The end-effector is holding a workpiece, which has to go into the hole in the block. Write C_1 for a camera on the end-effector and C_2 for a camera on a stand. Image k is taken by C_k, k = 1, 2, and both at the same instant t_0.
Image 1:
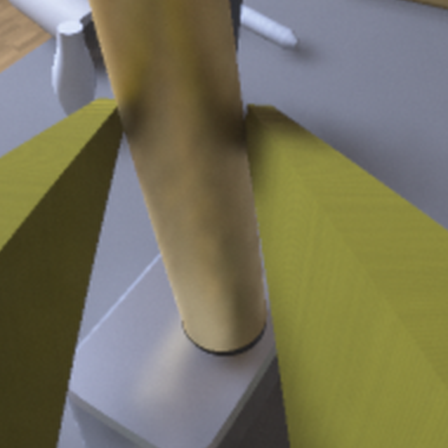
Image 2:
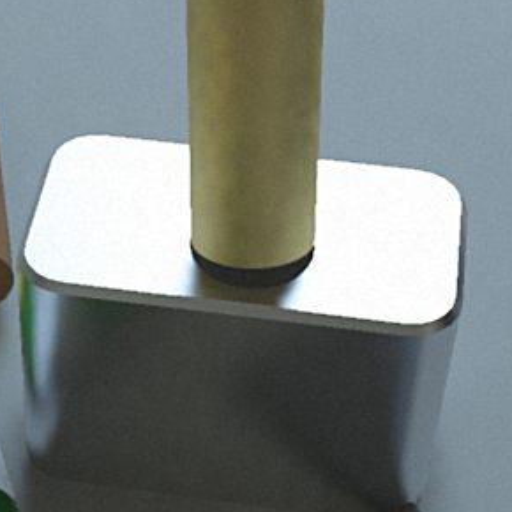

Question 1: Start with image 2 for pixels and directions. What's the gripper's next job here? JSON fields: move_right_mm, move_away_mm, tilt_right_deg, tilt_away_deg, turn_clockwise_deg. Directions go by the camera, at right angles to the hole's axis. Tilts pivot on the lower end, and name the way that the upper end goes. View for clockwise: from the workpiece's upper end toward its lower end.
{"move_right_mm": 0.0, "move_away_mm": 0.0, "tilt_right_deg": 4, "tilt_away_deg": -11, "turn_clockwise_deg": 0}
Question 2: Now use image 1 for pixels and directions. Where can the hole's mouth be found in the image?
[224, 319]
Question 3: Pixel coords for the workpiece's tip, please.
[224, 315]
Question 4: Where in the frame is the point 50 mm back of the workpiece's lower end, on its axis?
[198, 192]
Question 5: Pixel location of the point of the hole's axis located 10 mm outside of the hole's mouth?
[227, 300]
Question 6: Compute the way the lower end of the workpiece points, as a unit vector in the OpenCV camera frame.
[0.14, 0.80, 0.59]
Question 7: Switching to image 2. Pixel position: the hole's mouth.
[252, 245]
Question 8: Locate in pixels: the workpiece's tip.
[252, 235]
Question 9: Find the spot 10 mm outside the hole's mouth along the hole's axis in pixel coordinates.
[255, 205]
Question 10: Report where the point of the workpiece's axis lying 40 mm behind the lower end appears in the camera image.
[254, 41]
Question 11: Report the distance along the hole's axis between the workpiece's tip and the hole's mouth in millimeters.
2.5 mm
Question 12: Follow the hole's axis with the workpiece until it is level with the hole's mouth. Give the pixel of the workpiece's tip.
[252, 245]
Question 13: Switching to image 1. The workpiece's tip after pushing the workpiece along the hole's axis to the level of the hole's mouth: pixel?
[224, 319]
